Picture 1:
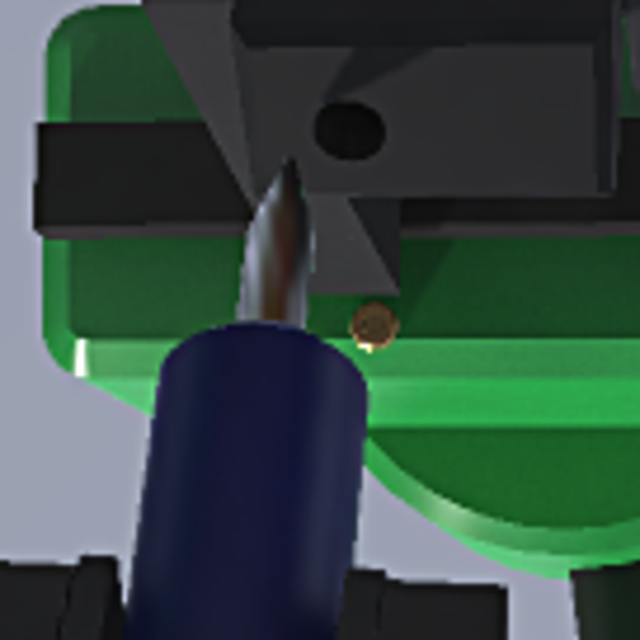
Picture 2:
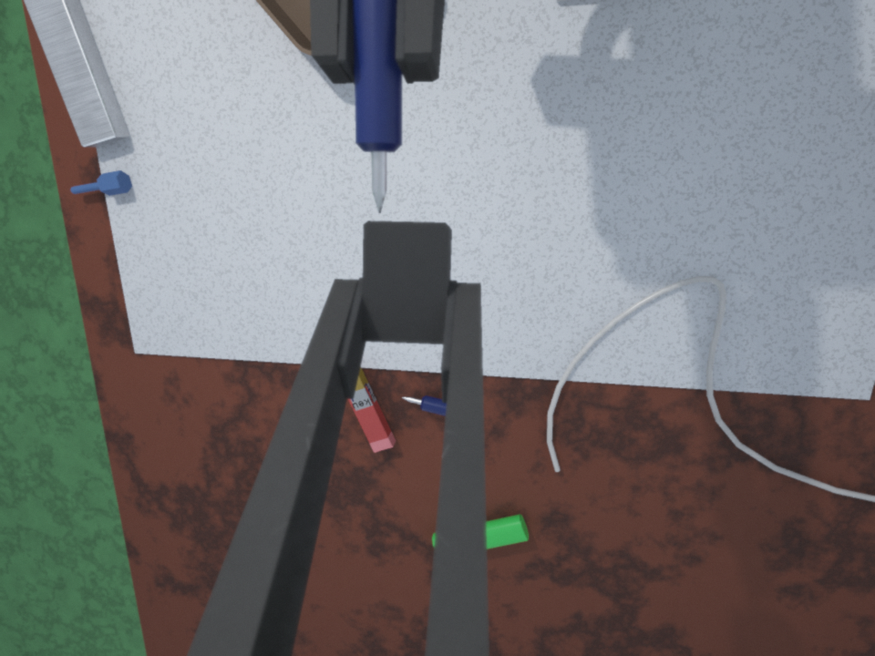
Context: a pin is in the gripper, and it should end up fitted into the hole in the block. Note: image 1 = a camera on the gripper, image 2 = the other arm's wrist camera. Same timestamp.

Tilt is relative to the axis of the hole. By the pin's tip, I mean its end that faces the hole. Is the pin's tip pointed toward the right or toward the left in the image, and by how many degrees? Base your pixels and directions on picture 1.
Toward the left, 2.0°
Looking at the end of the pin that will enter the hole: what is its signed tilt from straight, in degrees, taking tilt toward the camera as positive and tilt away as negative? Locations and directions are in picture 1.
8.5°
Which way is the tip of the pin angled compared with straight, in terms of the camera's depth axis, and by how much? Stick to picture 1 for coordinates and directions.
Toward the camera, 8.5°
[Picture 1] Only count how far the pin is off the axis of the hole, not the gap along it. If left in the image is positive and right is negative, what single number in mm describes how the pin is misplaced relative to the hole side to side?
+3 mm
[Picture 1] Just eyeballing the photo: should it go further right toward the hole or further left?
It should go further right.
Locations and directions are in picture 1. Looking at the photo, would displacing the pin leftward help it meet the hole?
No
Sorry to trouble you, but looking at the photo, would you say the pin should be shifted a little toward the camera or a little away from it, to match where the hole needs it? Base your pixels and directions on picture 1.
toward
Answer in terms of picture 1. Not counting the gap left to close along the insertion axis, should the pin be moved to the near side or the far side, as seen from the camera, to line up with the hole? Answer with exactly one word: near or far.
near
